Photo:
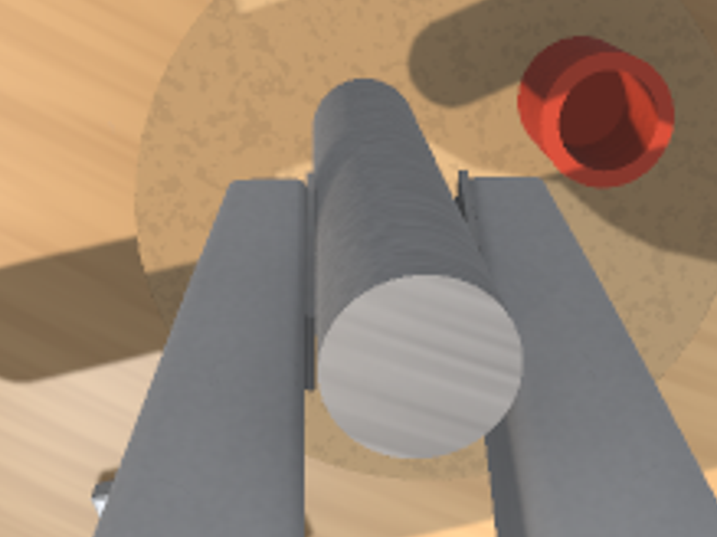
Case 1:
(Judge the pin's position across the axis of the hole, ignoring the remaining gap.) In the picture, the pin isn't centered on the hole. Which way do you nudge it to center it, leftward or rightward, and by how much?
Rightward, 30.9 mm
